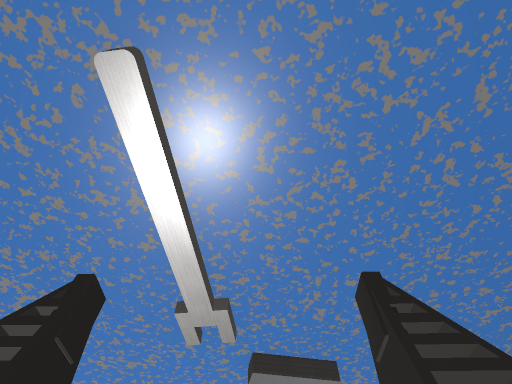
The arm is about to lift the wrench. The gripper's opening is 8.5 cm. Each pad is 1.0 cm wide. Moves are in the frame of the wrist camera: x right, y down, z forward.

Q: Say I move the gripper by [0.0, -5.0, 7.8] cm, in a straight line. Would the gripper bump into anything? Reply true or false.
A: true

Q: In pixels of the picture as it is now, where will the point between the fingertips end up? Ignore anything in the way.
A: [241, 160]

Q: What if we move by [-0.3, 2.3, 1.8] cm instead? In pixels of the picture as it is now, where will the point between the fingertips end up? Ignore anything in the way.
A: [225, 329]

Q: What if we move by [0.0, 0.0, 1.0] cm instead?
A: [231, 277]

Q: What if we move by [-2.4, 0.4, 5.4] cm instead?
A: [191, 261]

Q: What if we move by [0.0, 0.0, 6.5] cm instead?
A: [239, 248]
